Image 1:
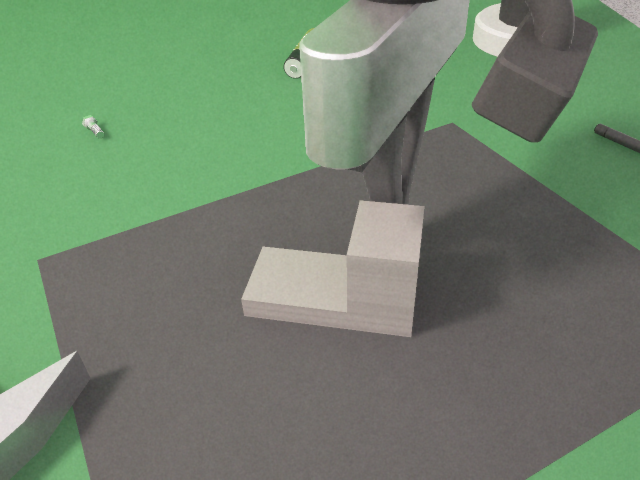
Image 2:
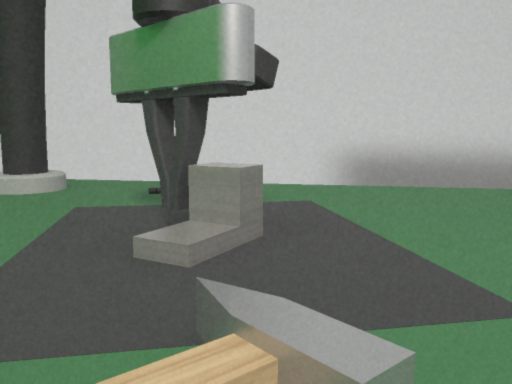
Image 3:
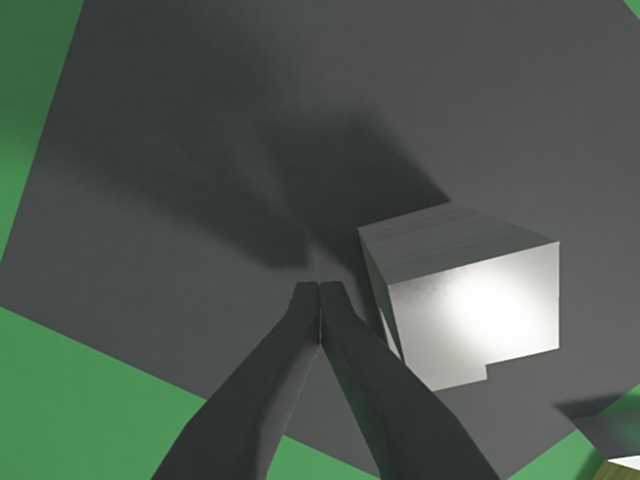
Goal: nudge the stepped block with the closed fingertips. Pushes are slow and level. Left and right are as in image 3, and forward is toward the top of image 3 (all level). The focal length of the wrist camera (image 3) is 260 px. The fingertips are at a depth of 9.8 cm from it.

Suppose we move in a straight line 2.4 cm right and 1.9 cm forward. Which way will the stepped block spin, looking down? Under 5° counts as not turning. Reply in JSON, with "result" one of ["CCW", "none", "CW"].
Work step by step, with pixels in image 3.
The push goes from [319, 297] to [386, 251].
In image 3, it goes mostly right.
The center of mass is at [433, 296].
The push's line passes above the center of mass.
Pushing right, above the center of mass, turns it clockwise.
Answer: {"result": "CW"}
